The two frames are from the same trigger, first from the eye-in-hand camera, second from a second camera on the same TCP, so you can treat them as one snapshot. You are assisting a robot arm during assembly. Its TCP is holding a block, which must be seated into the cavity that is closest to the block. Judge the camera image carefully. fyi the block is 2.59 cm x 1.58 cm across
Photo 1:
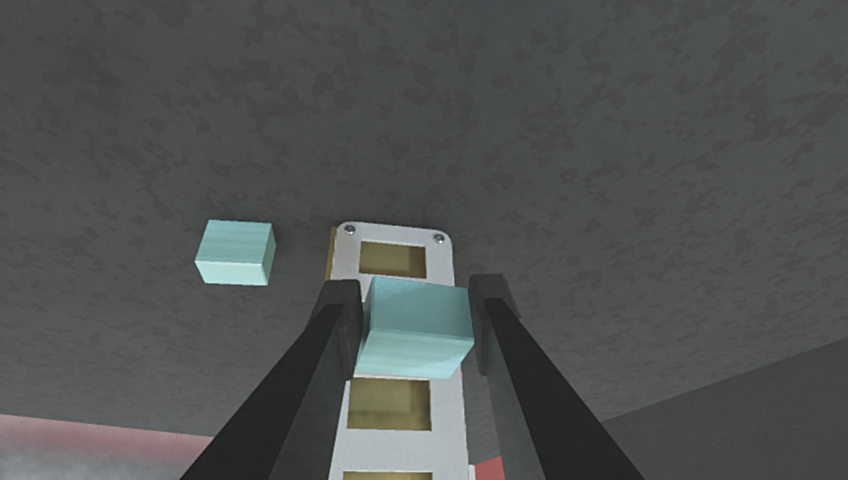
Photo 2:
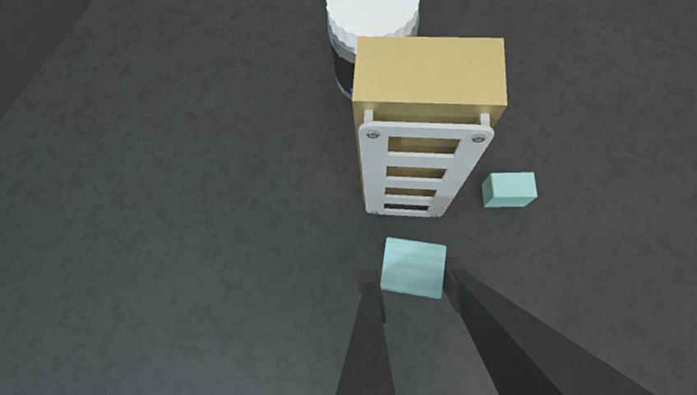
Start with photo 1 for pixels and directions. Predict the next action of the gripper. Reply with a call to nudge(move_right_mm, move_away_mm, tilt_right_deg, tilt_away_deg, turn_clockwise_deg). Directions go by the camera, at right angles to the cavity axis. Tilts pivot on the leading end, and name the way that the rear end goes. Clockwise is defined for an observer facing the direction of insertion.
nudge(2.4, -3.9, -3, -5, 0)

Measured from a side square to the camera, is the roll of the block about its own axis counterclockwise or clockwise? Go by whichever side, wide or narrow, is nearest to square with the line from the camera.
counterclockwise
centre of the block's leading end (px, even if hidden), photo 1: (402, 349)
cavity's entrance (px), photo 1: (390, 402)
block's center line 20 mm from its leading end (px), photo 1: (420, 312)
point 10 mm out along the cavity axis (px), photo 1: (394, 392)
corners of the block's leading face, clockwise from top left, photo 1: (360, 322), (442, 331), (445, 377), (357, 370)
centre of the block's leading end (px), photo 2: (414, 243)
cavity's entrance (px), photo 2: (415, 174)
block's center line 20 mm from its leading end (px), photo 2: (409, 287)
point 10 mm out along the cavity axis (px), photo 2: (414, 194)
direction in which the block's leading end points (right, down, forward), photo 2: [0.16, -0.96, 0.23]
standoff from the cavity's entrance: 0.0321 m
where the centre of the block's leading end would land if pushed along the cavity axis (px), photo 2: (416, 177)
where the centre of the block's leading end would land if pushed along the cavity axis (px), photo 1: (388, 388)

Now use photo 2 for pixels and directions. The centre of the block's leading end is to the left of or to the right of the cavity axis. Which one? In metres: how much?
right, 0.0005 m

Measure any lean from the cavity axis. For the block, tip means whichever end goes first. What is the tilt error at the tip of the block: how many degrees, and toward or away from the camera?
3° toward the camera

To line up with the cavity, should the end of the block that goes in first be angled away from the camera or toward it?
away
